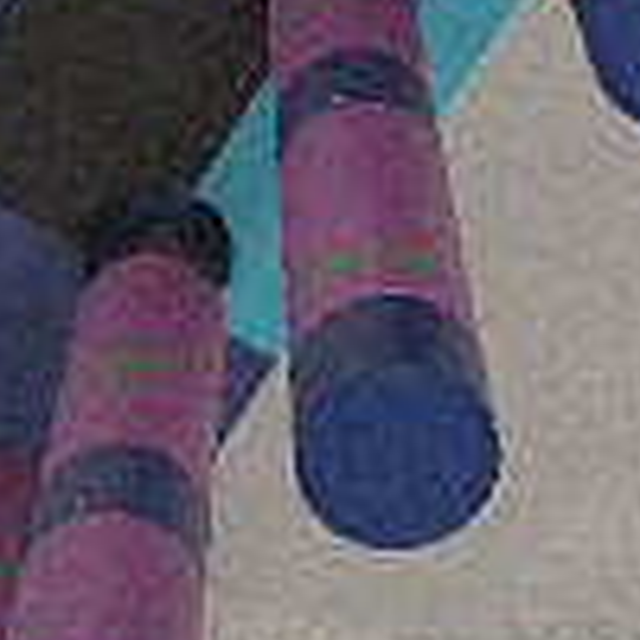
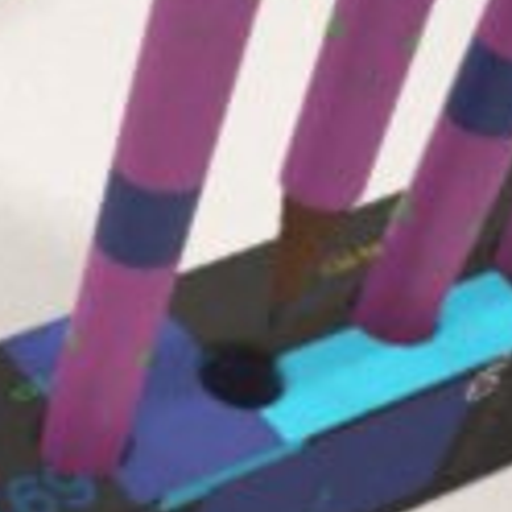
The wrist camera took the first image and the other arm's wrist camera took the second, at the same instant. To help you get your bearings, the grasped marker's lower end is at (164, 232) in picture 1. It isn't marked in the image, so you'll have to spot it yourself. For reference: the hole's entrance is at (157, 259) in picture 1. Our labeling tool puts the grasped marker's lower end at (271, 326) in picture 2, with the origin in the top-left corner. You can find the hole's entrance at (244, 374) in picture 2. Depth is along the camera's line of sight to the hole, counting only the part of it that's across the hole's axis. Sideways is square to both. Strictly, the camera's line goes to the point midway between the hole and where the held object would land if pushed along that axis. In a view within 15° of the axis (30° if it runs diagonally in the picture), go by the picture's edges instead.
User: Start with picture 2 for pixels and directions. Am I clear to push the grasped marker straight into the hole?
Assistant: Not yet. Tilt the grasped marker's rear end 4.2° toward the camera, pivoting on its leading end. Move the grasped marker 1.3 mm left and 4.7 mm toward the camera. Then slide it straight in.
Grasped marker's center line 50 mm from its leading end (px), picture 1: (133, 442)
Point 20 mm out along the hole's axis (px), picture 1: (154, 349)
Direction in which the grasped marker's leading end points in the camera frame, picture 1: [0.05, -0.43, 0.90]
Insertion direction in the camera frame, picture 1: [0.02, -0.50, 0.87]
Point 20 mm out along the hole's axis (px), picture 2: (282, 272)
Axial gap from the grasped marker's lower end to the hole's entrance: 6.1 mm
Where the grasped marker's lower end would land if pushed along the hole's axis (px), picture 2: (260, 356)
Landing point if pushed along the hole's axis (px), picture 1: (165, 206)
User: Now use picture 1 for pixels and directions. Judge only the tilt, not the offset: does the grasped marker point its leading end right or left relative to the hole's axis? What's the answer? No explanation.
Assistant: Right
